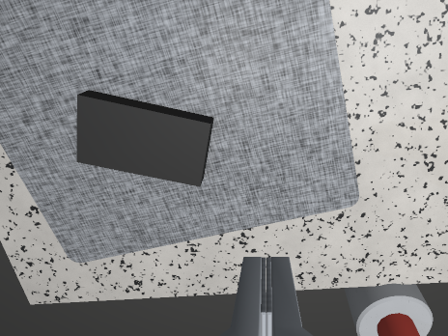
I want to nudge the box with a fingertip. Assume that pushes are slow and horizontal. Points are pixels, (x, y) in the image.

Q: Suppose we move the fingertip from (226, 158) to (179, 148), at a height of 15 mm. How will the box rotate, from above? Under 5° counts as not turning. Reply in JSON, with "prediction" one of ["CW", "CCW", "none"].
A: {"prediction": "none"}

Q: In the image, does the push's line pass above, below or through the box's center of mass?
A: Through it

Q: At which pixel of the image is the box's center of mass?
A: (145, 139)

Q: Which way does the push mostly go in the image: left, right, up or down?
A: left
